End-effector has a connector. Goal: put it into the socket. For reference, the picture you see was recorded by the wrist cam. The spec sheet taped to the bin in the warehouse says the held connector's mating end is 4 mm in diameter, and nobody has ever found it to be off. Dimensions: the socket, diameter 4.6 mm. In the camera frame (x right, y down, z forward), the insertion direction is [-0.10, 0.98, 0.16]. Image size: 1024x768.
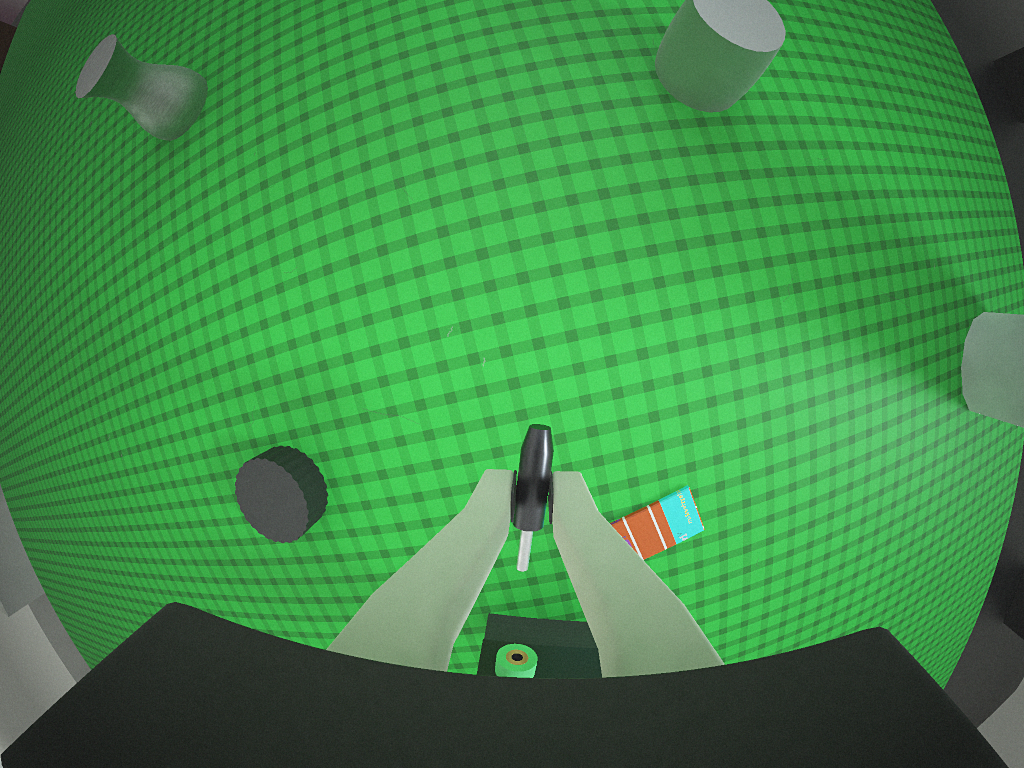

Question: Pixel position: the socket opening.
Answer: (517, 657)

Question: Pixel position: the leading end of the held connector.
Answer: (521, 569)

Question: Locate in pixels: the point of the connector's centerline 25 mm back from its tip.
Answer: (530, 504)

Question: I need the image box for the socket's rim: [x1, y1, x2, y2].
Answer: [511, 653, 522, 661]

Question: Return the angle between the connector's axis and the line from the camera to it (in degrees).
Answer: 56°

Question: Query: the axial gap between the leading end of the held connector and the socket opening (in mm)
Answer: 44.5 mm

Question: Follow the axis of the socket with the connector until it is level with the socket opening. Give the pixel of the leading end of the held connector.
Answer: (509, 657)

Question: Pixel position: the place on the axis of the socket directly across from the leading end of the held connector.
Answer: (530, 569)

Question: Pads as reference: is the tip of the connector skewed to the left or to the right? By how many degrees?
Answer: left, 5°

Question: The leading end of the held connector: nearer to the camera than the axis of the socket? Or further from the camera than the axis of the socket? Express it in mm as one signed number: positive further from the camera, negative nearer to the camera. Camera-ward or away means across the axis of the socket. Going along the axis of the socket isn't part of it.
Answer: -0.7

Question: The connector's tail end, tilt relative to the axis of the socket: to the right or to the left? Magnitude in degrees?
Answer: 0°
